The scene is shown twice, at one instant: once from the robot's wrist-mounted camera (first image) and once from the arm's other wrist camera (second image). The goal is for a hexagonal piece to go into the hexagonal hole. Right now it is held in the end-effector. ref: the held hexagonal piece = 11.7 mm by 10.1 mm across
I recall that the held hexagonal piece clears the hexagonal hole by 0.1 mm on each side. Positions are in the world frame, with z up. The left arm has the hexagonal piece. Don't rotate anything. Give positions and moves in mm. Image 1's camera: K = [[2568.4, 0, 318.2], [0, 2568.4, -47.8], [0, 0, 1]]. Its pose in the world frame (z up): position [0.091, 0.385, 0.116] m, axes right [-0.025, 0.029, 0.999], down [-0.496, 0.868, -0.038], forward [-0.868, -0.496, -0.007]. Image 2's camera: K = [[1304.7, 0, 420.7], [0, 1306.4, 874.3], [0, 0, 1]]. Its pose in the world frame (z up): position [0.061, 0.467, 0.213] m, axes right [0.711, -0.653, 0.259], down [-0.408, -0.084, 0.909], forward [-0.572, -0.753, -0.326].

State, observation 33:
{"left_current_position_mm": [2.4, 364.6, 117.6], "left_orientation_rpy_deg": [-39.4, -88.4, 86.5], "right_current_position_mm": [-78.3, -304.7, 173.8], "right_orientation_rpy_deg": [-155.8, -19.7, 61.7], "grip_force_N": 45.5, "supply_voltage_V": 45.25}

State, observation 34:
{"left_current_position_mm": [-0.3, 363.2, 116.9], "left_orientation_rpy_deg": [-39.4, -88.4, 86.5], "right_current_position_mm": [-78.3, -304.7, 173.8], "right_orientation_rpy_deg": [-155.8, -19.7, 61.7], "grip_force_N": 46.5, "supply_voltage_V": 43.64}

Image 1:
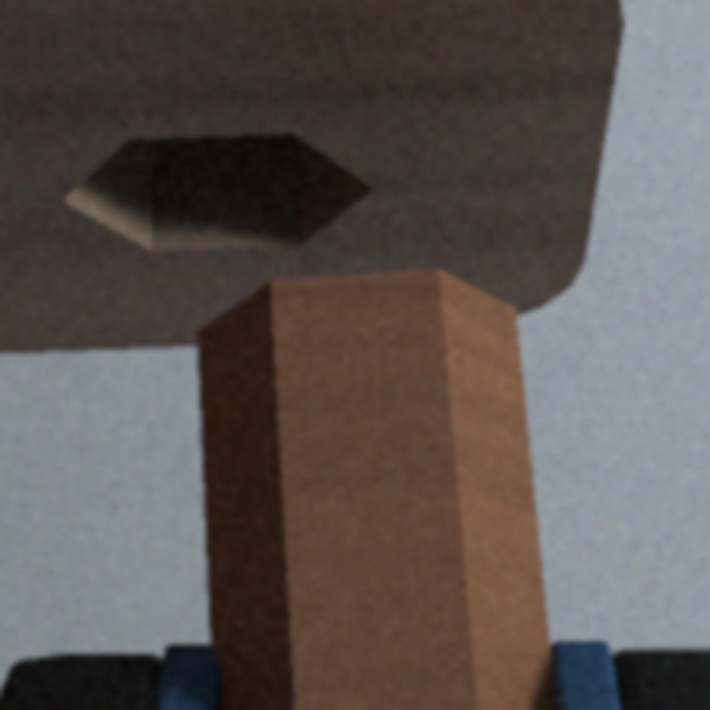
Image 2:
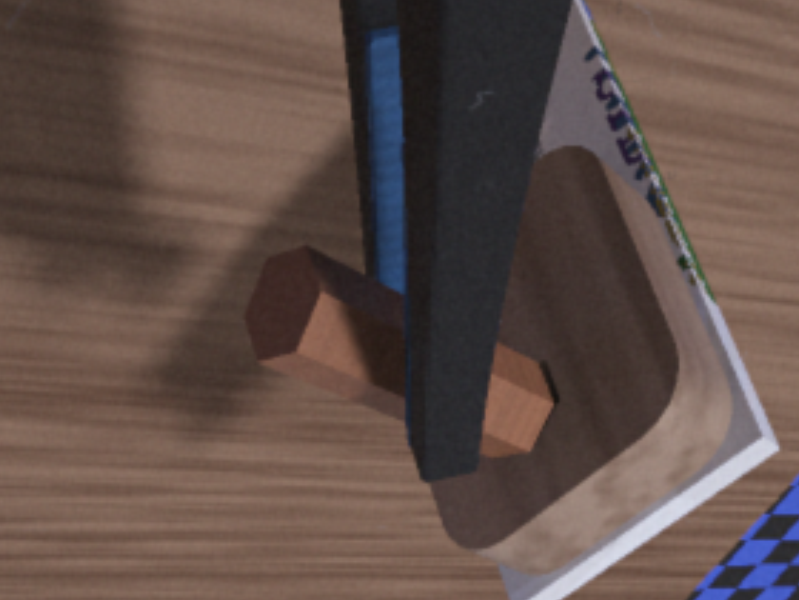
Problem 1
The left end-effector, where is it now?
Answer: [-0.3, 363.2, 116.9]
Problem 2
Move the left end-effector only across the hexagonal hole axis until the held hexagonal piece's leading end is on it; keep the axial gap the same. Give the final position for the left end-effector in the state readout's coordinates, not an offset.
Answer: [-2.3, 363.2, 111.8]
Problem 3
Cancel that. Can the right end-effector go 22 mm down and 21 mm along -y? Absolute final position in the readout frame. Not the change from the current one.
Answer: [-78.3, -325.7, 151.8]
